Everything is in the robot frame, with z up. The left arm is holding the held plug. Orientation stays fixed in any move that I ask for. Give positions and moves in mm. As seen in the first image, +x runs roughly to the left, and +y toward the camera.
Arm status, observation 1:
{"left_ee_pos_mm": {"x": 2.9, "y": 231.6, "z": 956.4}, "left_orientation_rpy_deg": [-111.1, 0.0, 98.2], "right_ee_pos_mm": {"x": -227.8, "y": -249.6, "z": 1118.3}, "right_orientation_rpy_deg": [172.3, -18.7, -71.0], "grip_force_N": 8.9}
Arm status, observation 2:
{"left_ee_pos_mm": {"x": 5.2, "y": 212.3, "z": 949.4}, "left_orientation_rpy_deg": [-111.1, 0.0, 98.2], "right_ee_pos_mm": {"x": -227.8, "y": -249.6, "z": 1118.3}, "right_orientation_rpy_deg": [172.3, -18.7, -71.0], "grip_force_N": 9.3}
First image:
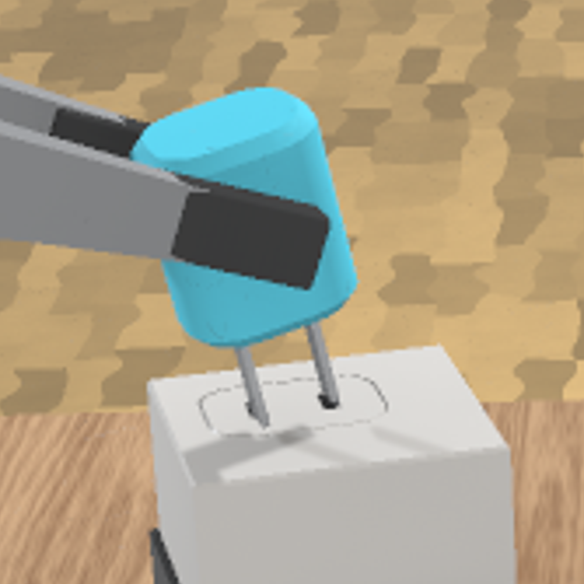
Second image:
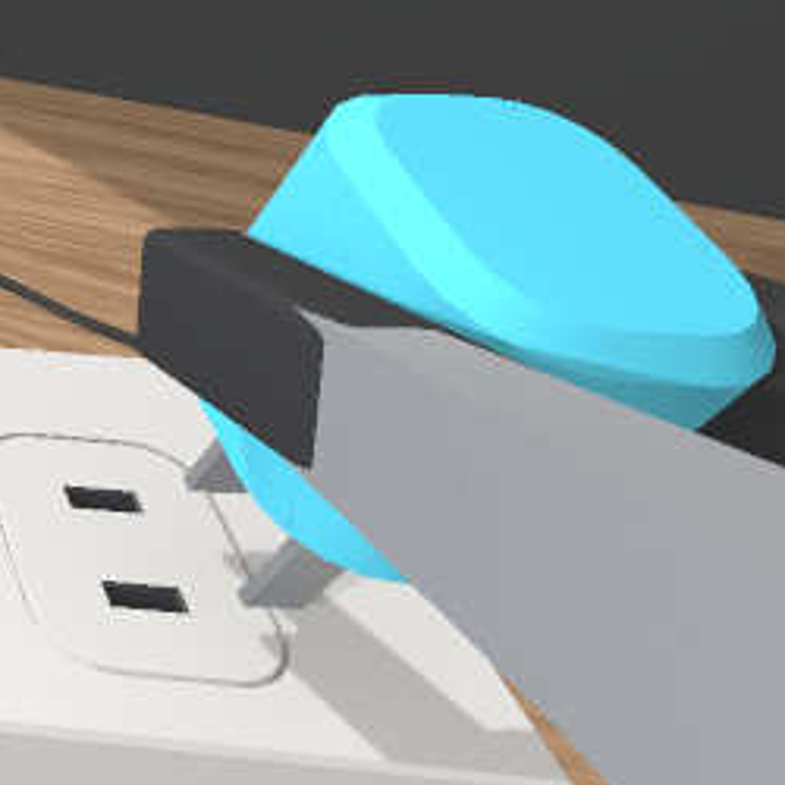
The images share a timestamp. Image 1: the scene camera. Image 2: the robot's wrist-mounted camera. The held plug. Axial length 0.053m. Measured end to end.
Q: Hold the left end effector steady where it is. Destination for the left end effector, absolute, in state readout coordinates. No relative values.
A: {"x": 5.2, "y": 212.3, "z": 949.4}
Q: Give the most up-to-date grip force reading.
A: 9.3 N
